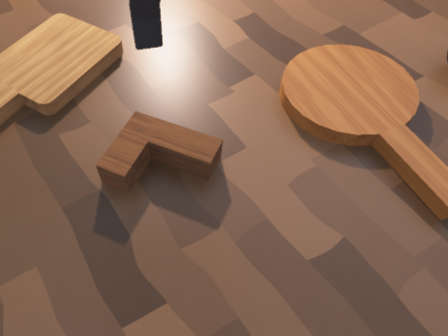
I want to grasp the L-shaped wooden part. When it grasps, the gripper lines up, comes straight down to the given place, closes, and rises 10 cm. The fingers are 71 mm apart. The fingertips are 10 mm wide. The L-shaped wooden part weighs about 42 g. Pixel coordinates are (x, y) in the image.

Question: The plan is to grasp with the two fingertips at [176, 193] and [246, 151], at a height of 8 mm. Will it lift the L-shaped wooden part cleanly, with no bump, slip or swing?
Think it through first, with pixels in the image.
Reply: Way in: clear.
The fingers overlap it by 15 mm from their tips.
They meet a corner or a slope.
That's too steep for friction to hold.
Answer: No
